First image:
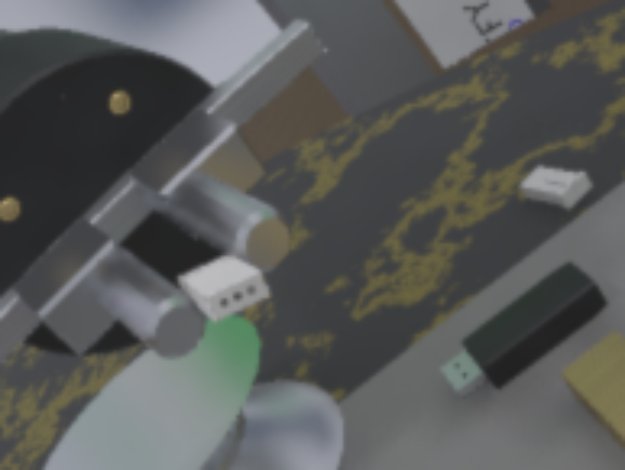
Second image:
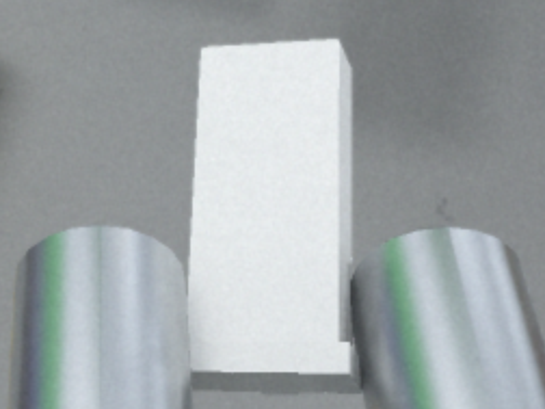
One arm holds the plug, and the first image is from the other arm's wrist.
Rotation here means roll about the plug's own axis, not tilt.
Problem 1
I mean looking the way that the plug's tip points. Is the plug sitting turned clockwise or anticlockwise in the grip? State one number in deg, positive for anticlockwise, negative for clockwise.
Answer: 19
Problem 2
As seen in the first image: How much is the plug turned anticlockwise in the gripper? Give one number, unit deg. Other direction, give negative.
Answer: -19
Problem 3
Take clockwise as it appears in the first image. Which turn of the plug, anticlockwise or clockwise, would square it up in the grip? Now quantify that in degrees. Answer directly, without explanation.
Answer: 19° anticlockwise
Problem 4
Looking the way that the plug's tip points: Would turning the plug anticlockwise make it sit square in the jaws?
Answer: No
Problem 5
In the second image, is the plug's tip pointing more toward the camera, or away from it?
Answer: Away
